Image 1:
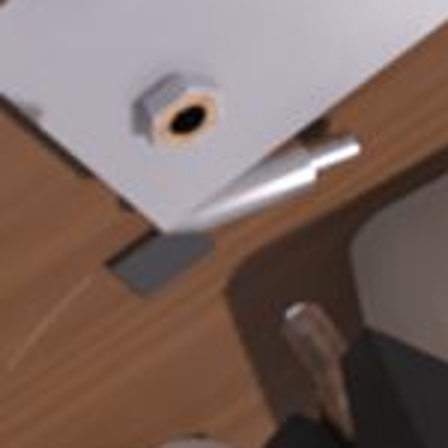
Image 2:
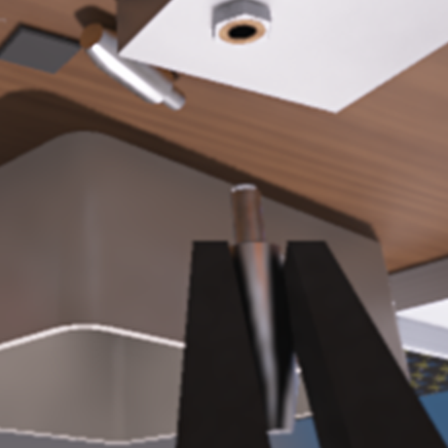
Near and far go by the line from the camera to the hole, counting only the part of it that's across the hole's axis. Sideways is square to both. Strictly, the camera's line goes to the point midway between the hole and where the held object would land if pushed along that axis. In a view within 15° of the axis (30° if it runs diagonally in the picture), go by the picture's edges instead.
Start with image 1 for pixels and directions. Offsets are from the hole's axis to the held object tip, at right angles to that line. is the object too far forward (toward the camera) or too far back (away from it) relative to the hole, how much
too far back, 2.9 mm
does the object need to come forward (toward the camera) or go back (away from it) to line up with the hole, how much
forward, 2.9 mm
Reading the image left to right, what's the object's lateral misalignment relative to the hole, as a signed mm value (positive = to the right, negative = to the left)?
-1.8 mm
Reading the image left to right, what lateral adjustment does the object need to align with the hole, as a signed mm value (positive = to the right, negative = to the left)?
+1.8 mm
